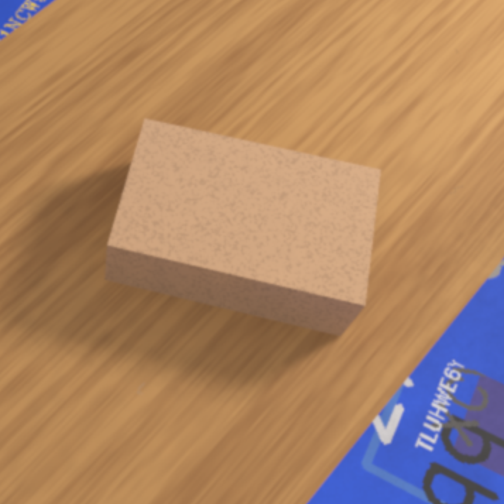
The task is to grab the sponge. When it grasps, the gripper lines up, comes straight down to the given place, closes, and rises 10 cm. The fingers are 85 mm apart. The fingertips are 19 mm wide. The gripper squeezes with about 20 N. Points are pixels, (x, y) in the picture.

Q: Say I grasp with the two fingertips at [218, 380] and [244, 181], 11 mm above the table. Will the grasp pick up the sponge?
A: No.
